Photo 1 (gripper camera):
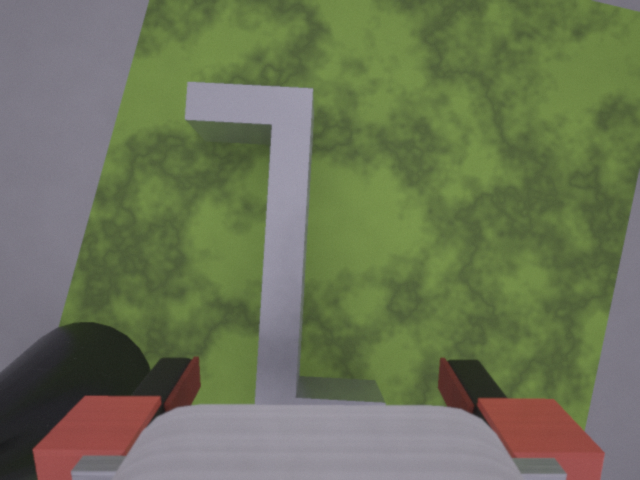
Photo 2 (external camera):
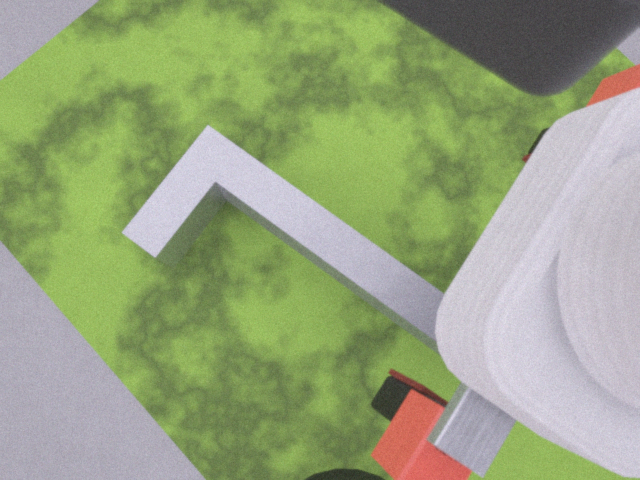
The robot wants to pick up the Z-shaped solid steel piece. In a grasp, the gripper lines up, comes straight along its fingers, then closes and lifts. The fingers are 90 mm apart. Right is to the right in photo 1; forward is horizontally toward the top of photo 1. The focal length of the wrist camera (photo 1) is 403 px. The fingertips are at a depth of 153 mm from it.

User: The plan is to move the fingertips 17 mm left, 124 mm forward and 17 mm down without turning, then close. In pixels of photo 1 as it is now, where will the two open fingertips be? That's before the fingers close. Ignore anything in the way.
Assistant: (176, 70) and (383, 71)

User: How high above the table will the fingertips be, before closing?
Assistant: 33 mm

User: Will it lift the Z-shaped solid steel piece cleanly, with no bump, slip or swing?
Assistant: No.

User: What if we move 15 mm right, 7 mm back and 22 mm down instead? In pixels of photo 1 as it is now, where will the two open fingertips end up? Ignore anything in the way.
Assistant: (249, 373) and (457, 374)

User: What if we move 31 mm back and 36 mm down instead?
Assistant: (222, 418) and (416, 419)
